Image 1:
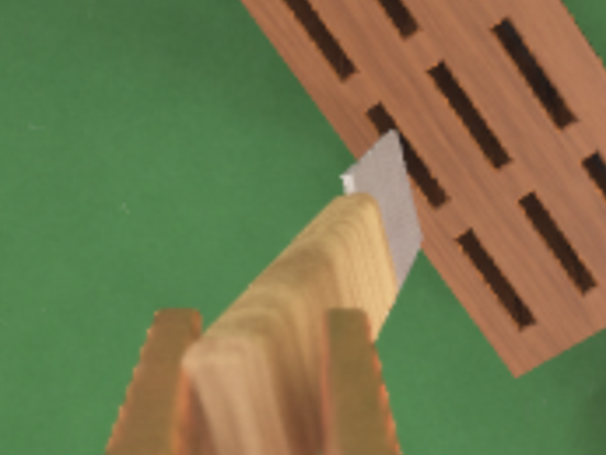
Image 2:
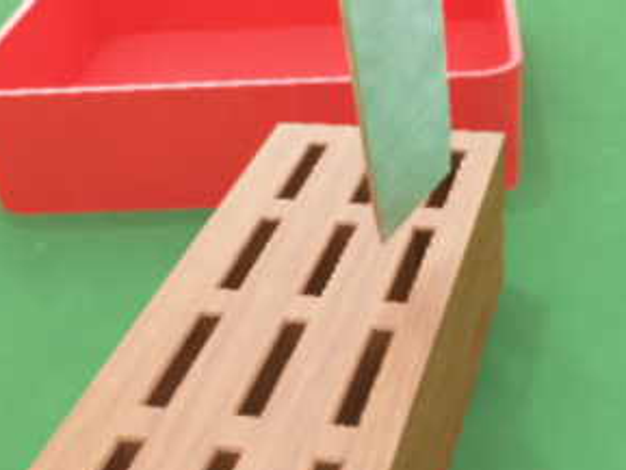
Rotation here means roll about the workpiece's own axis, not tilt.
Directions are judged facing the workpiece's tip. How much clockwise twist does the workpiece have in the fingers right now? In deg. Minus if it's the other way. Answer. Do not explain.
14
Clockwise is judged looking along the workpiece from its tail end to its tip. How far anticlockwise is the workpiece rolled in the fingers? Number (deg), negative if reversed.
14
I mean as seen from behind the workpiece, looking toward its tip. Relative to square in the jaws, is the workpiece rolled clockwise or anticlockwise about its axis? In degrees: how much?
14° anticlockwise
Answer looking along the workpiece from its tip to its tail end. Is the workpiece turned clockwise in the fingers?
Yes
